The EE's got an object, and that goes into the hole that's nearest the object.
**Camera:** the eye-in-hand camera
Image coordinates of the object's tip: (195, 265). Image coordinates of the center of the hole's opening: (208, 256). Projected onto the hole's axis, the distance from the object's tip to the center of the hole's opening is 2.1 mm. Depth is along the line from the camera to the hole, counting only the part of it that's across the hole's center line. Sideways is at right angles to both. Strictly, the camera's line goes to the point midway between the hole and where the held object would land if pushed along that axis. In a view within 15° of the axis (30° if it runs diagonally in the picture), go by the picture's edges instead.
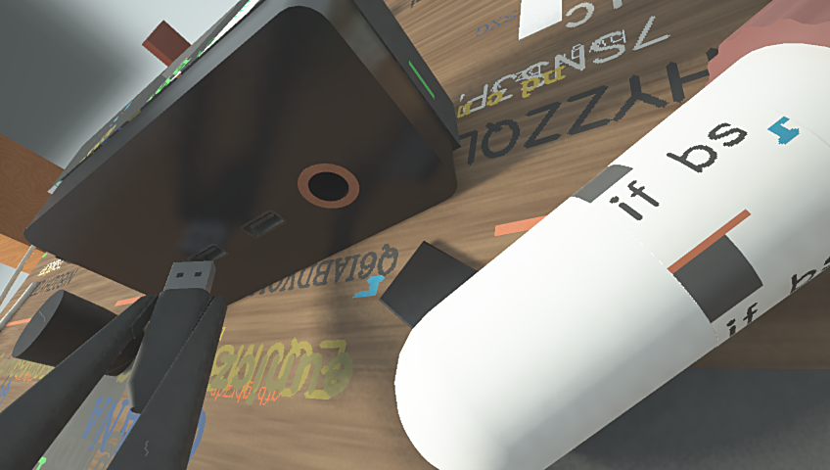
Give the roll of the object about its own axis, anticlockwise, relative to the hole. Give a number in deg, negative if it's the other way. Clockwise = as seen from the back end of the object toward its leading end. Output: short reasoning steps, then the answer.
Across its leading end, its midline runs from (175, 266) to (214, 264)
Matched to the hole, that would run from (183, 273) to (207, 257)
So it's rolled about 39° clockwise
Answer: -39
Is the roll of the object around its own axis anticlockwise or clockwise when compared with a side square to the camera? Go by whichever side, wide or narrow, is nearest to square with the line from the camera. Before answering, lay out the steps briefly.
Across its leading end, its midline runs from (175, 266) to (214, 264)
Square to the camera, that would run from (174, 261) to (215, 269)
So it's rolled about 25° anticlockwise
Answer: anticlockwise
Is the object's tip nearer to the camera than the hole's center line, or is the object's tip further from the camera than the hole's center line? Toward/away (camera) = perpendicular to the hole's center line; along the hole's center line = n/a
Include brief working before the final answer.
Leading end at (195, 265), hole at (208, 256)
Gap along the axis ≈ 2.1 mm
Pushed straight in, it lands at (197, 260)
Its miss has a component of 7.1 px further from the camera
Scale that way ≈ 1.71 px/mm
Offset = 7.1 / 1.71 = 4.2 mm
Answer: further
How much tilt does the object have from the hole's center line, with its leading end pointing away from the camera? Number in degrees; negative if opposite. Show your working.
If it were straight, the object would be seen about 58° from end-on
It's seen about 51° from end-on
Its back end leans 58 - 51 = 7° nearer to the camera, so its leading end points further from the camera
Answer: +7
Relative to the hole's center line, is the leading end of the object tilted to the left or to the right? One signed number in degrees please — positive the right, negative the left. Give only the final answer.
-2
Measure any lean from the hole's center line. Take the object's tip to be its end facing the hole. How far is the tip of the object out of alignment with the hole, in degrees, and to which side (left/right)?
2 degrees, left
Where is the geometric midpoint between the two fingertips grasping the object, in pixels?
(186, 299)
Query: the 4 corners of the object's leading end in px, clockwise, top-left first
(173, 261), (213, 260), (216, 269), (177, 271)
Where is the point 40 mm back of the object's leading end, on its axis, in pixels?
(159, 382)
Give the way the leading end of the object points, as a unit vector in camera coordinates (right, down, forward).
[-0.14, -0.70, 0.70]
